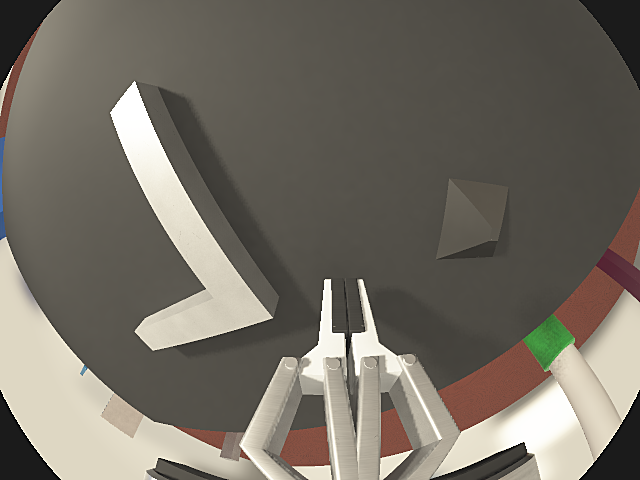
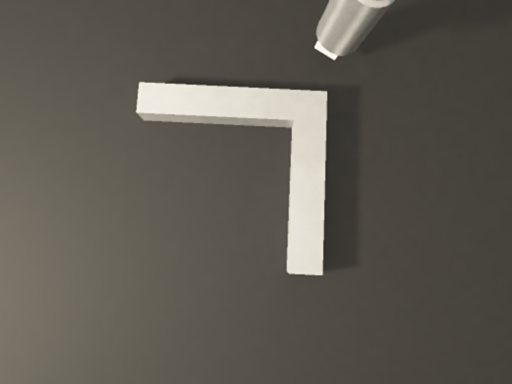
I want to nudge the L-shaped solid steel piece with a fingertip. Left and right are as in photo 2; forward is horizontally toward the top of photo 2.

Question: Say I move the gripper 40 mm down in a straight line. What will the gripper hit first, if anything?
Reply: The table
